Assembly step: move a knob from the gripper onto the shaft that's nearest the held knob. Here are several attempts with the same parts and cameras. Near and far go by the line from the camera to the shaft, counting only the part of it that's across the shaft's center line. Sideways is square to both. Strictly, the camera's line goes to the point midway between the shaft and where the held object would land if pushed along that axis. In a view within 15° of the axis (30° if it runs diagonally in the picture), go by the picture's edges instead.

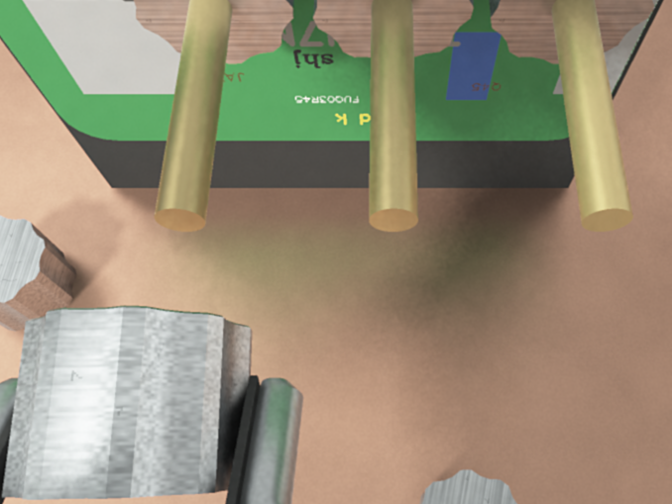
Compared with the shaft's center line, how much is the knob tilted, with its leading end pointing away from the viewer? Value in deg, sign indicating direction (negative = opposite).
-7

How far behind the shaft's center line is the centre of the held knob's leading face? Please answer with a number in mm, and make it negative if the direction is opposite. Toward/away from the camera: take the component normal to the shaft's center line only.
-0.3

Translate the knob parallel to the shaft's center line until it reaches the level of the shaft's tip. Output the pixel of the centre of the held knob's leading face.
(162, 216)

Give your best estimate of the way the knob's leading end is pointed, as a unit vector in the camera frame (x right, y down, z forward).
[-0.02, -0.96, 0.28]

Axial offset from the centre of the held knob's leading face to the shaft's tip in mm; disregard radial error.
17.5 mm

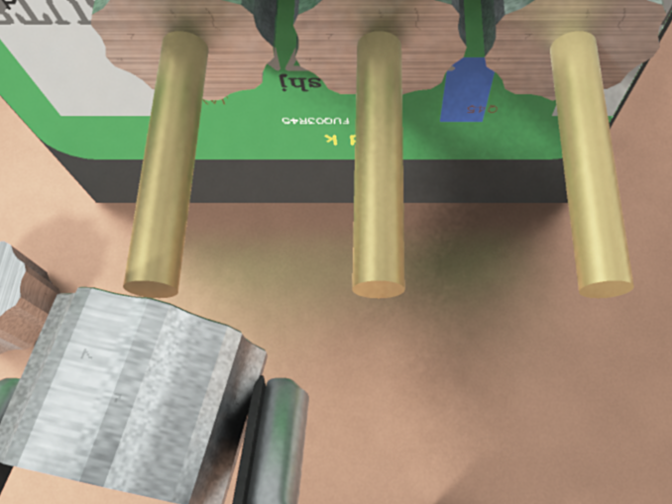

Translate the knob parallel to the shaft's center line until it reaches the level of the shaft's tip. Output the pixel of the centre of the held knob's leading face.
(171, 291)

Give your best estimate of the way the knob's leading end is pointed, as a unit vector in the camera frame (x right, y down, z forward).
[0.21, -0.90, 0.38]

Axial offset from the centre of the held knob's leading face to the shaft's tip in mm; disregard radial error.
5.5 mm

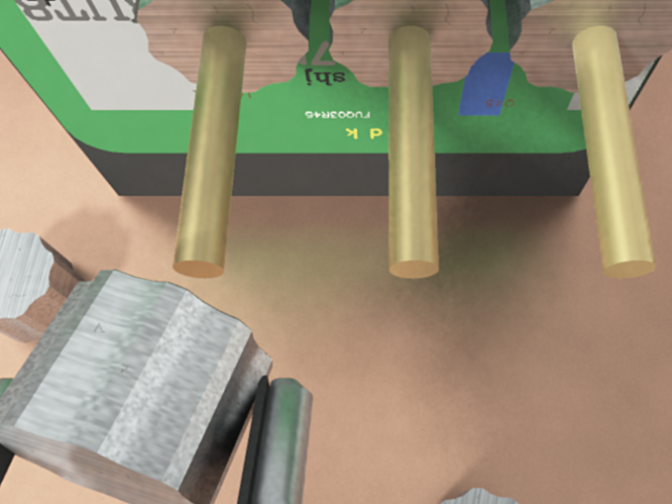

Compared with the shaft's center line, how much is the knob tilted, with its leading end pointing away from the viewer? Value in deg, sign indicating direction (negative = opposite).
7

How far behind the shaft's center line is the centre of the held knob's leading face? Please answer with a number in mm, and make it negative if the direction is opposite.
-0.8

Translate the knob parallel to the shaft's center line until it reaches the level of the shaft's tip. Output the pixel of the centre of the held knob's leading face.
(185, 266)

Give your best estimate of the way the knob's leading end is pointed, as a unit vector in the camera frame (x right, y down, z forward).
[0.28, -0.79, 0.54]

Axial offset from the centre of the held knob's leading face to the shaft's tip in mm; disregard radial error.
9.8 mm

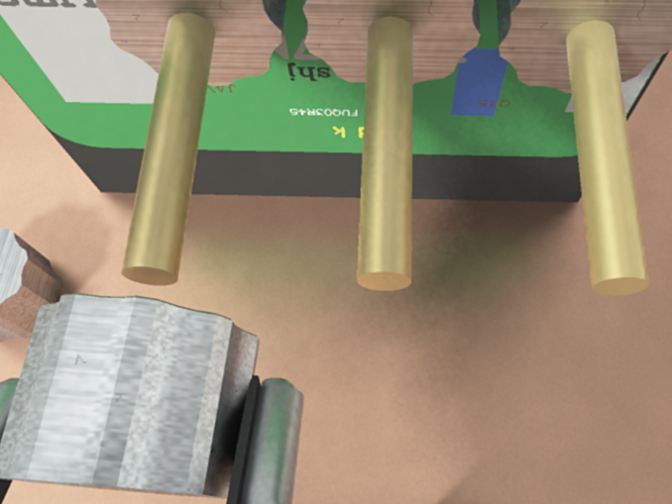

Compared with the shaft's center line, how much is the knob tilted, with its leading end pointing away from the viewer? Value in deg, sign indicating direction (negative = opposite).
-1

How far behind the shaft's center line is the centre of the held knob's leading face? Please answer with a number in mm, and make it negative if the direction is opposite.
3.4

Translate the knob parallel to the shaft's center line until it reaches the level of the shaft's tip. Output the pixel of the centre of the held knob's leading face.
(161, 286)

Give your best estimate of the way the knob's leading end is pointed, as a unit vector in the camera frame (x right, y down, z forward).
[0.08, -0.93, 0.37]

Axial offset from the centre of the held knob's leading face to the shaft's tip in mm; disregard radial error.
6.2 mm

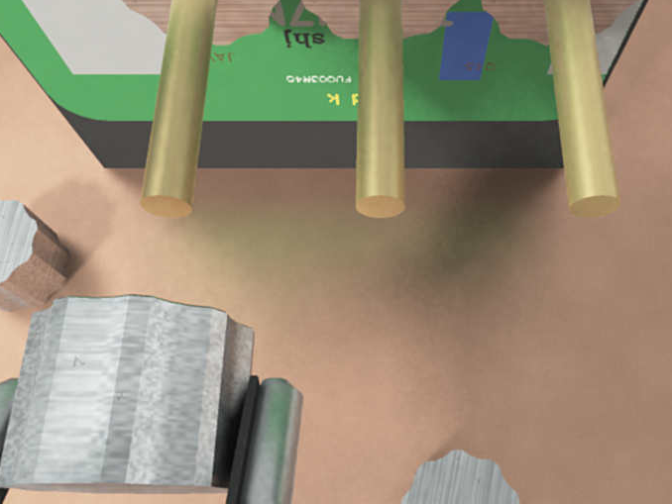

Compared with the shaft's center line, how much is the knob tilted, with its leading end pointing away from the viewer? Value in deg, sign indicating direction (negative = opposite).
0

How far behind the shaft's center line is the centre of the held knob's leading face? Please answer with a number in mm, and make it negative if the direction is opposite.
0.0

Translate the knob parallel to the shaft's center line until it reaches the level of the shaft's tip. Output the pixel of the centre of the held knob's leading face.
(166, 206)

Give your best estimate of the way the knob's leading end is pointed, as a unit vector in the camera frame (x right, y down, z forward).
[0.00, -0.93, 0.37]

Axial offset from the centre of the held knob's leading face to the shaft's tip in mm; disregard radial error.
18.9 mm

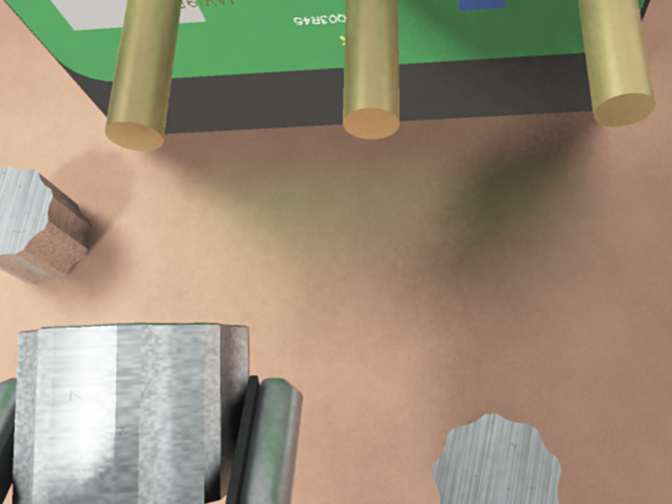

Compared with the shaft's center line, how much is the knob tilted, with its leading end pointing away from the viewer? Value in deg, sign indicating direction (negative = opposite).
-10

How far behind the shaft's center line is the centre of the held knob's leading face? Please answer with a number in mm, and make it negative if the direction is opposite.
8.9

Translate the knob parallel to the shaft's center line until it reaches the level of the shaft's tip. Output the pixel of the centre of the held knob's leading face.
(161, 172)

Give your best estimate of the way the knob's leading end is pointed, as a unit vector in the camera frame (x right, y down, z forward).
[-0.04, -0.99, 0.14]

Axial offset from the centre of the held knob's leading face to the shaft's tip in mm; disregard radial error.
24.3 mm
